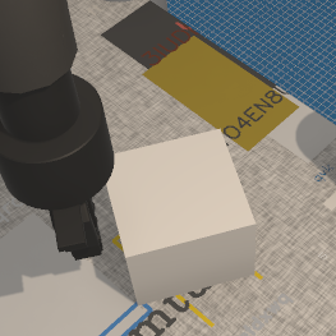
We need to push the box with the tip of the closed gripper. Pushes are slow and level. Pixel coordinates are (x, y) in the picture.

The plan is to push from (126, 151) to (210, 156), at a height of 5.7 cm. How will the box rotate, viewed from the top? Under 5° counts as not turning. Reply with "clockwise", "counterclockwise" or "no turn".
clockwise
